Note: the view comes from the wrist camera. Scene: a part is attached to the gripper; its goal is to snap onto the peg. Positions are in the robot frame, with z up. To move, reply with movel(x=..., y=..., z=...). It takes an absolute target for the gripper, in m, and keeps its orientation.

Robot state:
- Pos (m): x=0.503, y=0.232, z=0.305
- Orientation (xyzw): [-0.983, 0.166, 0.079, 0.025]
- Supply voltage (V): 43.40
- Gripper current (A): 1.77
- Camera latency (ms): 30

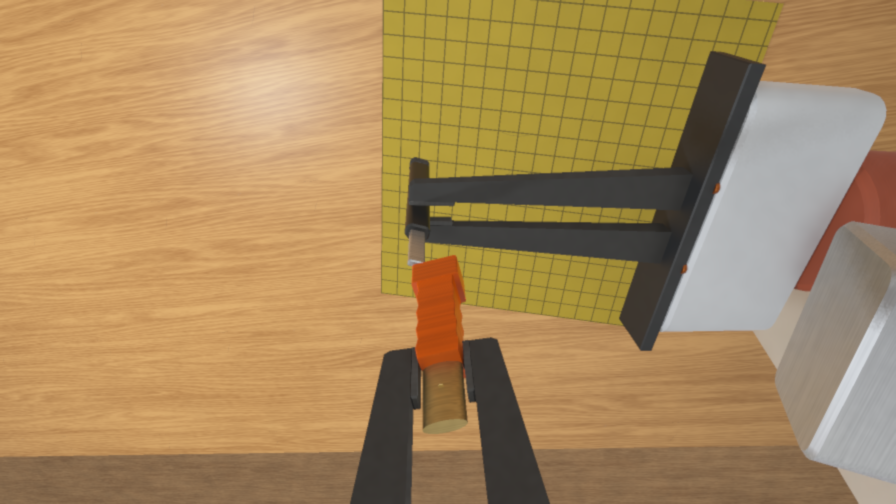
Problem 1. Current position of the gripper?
x=0.503, y=0.232, z=0.305
